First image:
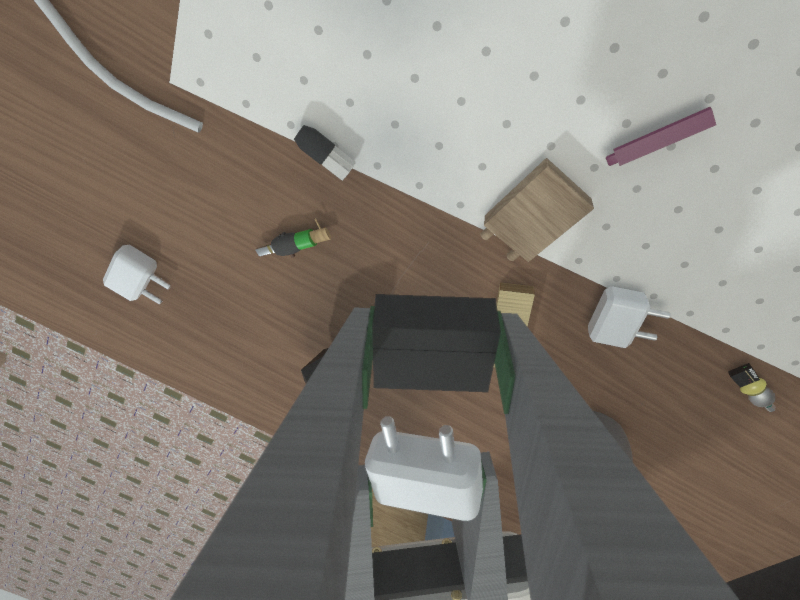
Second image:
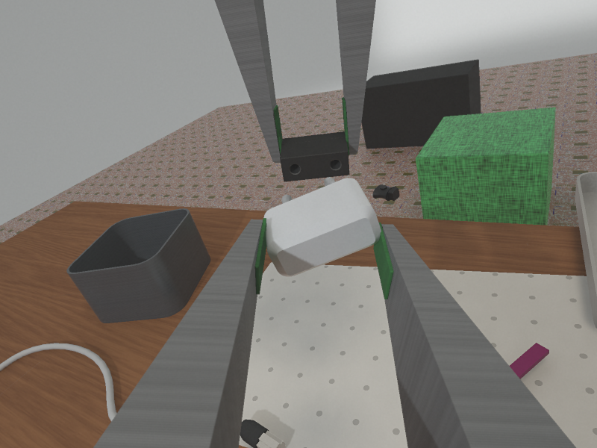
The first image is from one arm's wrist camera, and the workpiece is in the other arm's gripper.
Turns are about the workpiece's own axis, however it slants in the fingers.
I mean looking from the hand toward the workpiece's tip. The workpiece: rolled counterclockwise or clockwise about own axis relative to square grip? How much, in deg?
Counterclockwise, 23°

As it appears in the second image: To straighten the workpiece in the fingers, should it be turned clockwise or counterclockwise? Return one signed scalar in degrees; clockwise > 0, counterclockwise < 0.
23

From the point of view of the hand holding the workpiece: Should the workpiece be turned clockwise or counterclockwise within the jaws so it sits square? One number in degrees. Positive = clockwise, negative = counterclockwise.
23

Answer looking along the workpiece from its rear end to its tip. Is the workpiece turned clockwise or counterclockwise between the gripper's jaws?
Counterclockwise
